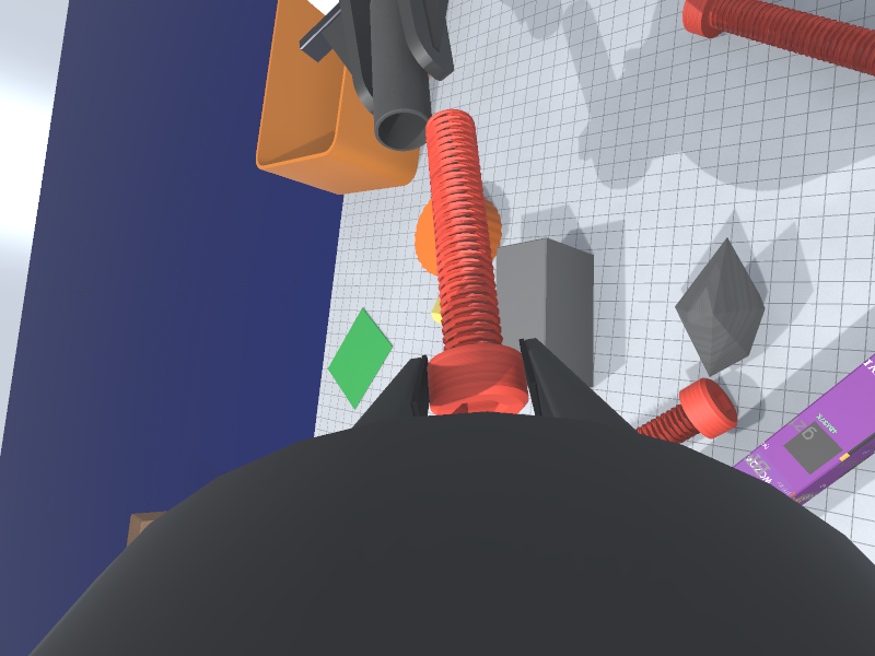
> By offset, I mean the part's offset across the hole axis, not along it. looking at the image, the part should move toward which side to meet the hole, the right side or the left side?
the left side
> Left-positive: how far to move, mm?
14.9 mm
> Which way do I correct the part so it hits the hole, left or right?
left
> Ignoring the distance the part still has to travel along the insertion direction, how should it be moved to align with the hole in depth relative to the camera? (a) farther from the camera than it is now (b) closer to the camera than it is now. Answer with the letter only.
a
